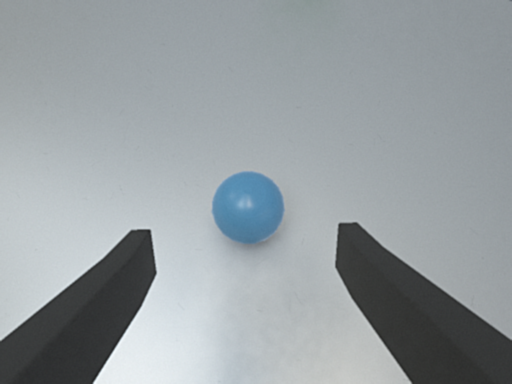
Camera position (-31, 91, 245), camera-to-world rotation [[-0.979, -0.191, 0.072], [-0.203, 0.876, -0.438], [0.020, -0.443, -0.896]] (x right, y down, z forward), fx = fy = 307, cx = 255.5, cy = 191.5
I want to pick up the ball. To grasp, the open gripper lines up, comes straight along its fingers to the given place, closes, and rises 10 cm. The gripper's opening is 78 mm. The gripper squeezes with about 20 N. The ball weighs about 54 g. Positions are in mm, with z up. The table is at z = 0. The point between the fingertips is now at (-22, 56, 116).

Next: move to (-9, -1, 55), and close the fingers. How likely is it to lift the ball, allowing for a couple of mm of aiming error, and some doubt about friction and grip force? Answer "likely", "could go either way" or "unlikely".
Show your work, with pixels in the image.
Open fingertips: (190, 192) and (303, 189)
Their height above the table: 55 mm
Way in: clear.
The fingers overlap it by 7 mm from their tips.
They meet a corner or a slope.
That's too steep for friction to hold.
Answer: unlikely

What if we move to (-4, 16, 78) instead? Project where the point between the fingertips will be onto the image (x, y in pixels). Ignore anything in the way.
(232, 197)

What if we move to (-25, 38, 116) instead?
(261, 211)

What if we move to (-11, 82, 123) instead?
(203, 305)

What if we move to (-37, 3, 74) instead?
(289, 192)

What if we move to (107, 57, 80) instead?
(21, 222)

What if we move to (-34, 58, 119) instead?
(273, 258)

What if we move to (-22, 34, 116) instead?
(256, 204)
